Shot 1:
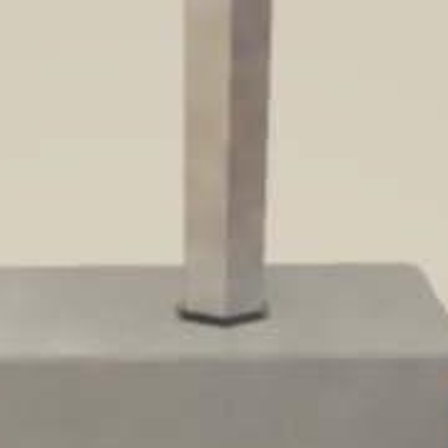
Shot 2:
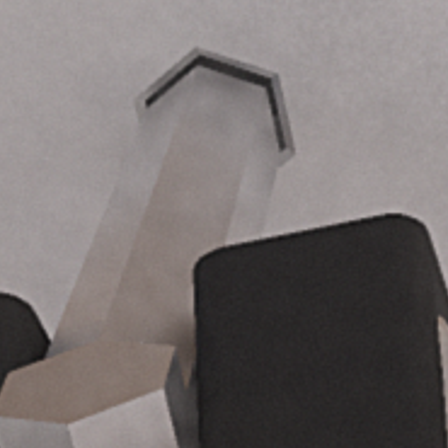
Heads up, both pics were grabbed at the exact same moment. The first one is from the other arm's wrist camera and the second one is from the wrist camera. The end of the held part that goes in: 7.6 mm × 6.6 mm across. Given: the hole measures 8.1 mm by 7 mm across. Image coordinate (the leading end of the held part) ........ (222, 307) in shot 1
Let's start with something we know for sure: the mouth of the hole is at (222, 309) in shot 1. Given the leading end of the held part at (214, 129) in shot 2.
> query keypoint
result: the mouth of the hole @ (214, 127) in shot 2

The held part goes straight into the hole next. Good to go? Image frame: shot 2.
Yes. It's lined up and straight, so slide it straight in.
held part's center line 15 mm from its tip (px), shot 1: (225, 129)
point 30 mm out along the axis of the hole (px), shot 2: (145, 356)
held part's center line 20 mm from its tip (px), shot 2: (170, 266)
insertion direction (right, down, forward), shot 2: [0.11, -0.34, 0.94]
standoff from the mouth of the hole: 0.0002 m
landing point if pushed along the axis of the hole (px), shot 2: (214, 128)
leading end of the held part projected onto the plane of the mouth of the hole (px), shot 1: (222, 309)

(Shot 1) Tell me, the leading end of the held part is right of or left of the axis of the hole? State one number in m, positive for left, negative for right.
0.0000
